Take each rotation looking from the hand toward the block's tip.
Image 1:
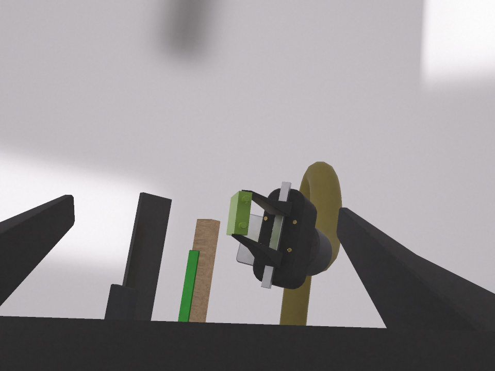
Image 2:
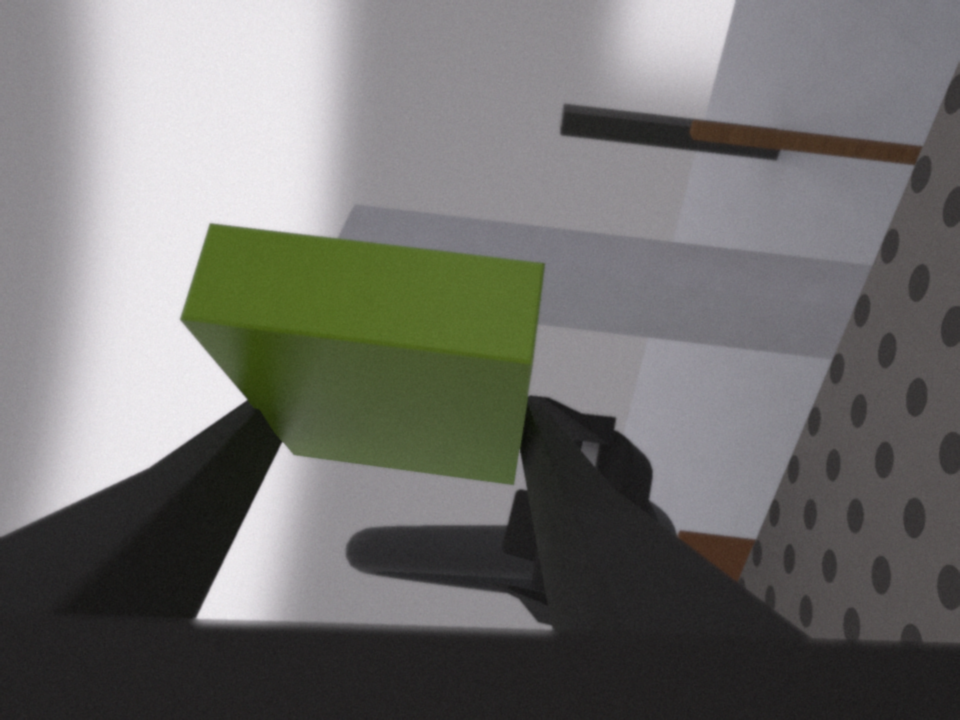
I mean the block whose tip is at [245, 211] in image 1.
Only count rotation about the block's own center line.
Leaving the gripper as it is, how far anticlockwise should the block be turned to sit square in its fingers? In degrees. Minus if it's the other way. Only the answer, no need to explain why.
6
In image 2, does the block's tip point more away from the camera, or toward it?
Away
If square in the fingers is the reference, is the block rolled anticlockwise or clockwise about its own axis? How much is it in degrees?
6° clockwise
